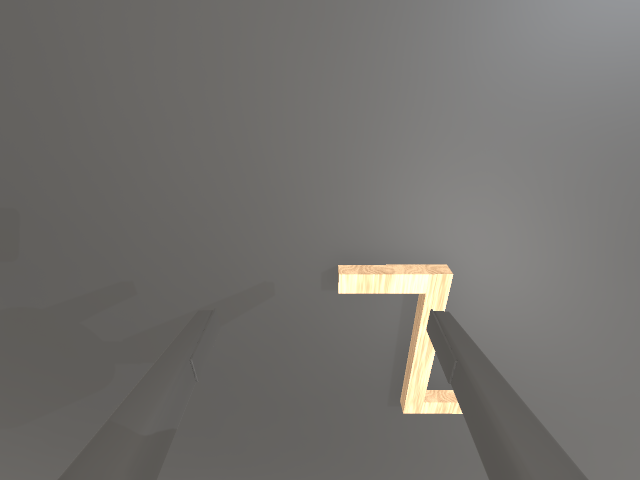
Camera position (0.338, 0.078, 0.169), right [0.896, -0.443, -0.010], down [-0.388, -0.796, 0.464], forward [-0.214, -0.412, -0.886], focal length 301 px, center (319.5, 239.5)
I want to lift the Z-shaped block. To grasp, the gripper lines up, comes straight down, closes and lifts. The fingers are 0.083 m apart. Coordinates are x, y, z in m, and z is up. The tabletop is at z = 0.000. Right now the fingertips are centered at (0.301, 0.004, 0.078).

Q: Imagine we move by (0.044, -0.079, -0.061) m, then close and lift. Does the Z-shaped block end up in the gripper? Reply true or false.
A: false
